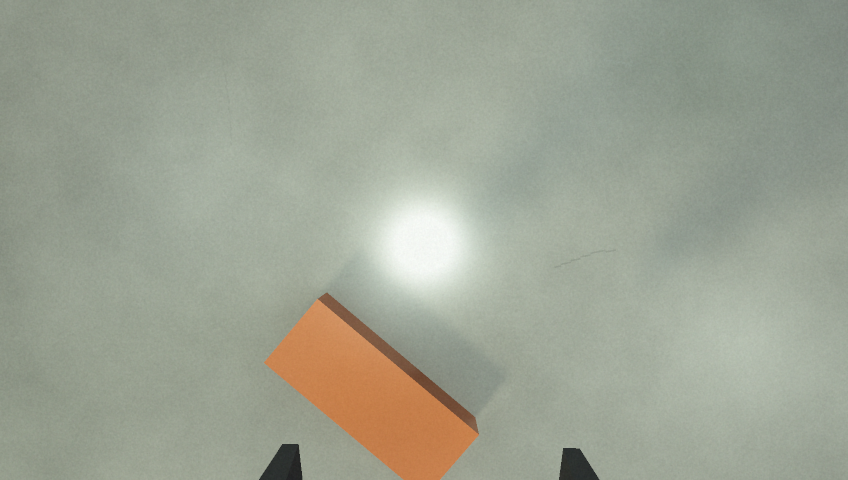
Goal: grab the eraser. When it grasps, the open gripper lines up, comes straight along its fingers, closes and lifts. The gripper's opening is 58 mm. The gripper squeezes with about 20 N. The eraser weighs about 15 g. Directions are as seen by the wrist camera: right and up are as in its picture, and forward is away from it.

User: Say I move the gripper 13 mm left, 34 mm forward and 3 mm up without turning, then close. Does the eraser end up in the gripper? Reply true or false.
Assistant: true

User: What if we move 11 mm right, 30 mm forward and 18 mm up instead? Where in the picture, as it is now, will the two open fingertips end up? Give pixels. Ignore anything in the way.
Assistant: (363, 352) and (569, 355)

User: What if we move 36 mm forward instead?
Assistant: (330, 410) and (527, 413)
